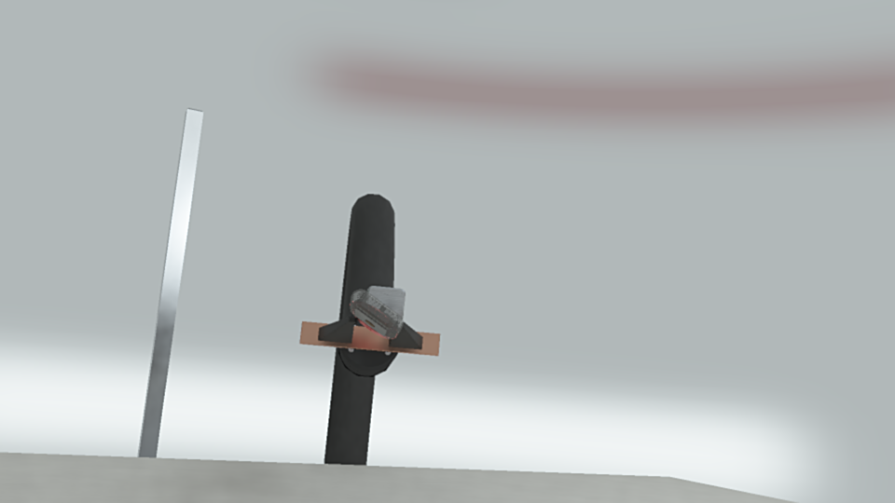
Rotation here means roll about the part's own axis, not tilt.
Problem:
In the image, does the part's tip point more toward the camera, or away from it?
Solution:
Toward
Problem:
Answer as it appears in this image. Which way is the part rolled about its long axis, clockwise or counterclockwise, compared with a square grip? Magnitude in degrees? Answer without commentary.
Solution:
30.8° clockwise
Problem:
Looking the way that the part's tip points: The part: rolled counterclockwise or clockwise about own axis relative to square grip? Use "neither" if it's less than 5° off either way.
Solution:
Counterclockwise
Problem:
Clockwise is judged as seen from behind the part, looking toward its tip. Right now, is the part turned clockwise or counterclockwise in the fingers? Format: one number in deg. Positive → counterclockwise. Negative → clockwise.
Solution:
30.8
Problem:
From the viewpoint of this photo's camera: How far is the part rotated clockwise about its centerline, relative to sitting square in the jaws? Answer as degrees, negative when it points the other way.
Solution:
30.8
